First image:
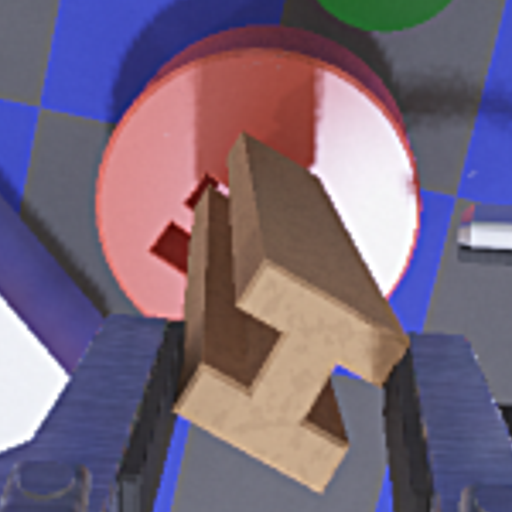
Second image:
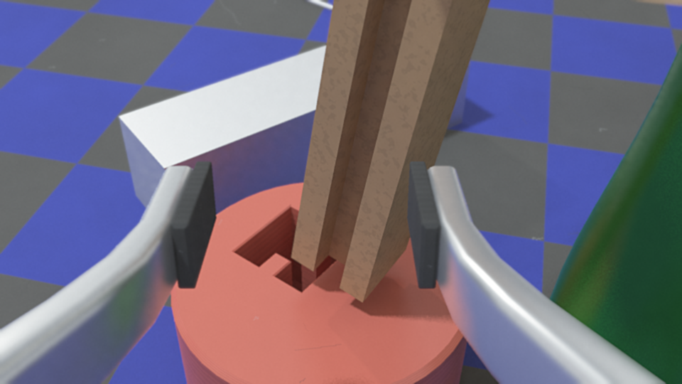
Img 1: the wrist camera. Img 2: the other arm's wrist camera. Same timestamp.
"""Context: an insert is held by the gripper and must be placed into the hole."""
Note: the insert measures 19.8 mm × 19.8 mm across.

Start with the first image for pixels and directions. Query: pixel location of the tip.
(257, 192)
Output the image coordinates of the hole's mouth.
(217, 240)
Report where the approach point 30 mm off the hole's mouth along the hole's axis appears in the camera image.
(201, 300)
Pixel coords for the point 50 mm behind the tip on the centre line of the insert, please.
(269, 253)
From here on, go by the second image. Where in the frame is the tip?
(349, 255)
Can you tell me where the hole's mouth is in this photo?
(295, 245)
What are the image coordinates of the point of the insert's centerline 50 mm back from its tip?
(391, 90)
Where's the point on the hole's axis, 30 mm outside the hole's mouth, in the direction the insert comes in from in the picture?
(292, 150)
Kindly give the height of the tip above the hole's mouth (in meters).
0.0063 m
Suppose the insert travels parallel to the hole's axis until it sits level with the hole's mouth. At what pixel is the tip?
(348, 273)
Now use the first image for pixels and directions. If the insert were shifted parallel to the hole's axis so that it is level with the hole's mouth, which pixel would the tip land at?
(259, 183)
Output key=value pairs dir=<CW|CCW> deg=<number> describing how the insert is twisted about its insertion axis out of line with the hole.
dir=CCW deg=4
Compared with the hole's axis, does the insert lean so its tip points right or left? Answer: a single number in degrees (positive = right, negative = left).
-4
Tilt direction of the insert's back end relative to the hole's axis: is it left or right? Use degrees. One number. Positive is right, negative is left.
4
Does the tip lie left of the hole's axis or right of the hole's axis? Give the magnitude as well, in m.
Right, 0.0060 m
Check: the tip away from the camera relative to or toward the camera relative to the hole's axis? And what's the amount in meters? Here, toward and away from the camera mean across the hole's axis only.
Toward, 0.0152 m
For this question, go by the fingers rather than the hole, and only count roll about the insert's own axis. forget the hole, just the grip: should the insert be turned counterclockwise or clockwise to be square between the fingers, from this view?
counterclockwise
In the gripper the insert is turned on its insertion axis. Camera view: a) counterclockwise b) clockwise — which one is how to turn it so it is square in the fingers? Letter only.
a
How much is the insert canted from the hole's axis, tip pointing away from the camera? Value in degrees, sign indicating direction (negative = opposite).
9
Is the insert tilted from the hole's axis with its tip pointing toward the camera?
No
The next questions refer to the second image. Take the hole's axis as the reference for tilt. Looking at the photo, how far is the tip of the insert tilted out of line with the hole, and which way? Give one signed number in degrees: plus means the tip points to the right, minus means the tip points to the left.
-8°
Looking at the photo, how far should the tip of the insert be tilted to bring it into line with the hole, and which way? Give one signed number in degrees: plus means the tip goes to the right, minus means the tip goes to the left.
8°
